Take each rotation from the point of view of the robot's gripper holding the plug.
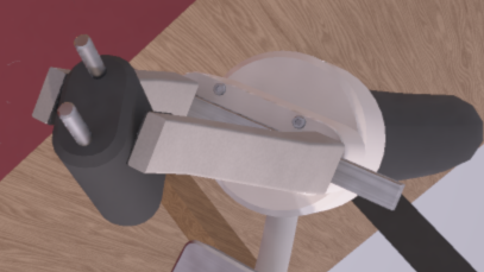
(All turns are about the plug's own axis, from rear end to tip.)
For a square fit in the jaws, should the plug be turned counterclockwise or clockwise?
Counterclockwise
